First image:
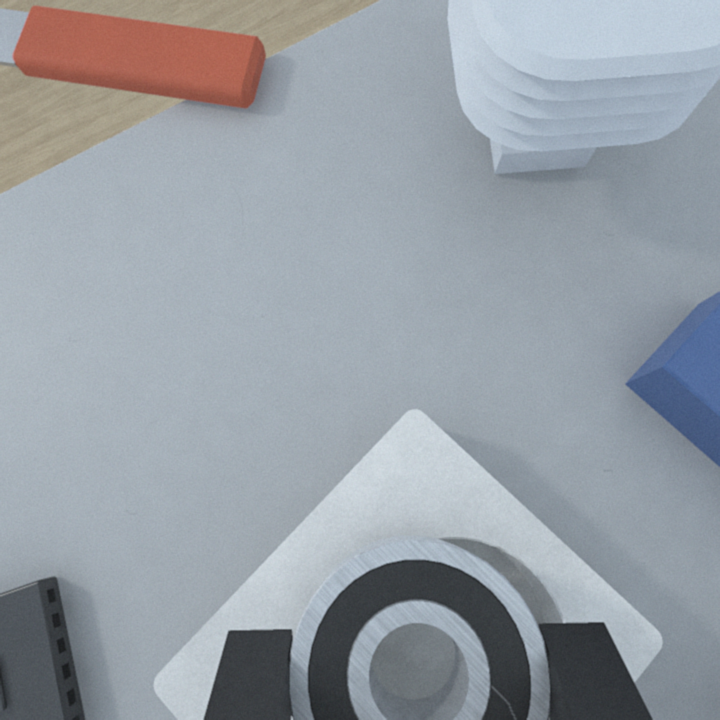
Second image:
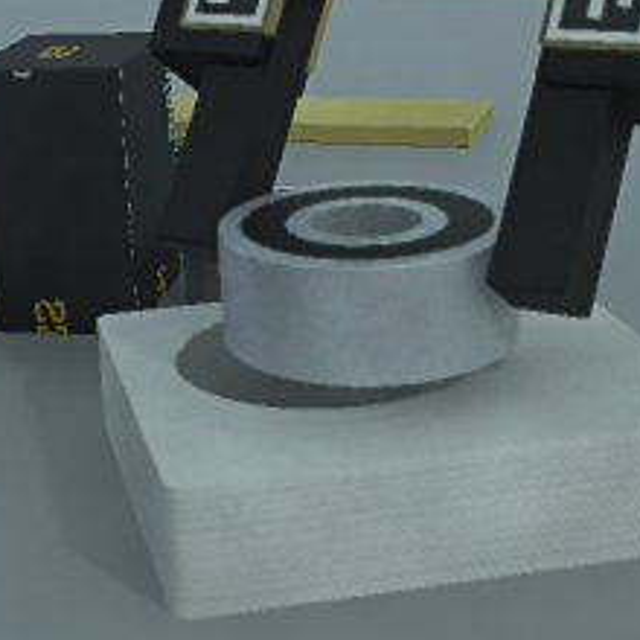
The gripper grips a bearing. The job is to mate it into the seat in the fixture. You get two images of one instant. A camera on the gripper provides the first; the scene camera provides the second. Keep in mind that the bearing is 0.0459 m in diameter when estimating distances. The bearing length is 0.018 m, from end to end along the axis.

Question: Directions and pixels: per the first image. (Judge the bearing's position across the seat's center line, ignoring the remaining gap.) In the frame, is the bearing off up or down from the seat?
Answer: up
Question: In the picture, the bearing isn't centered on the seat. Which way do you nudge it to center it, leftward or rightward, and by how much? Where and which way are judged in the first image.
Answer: Rightward, 10 mm
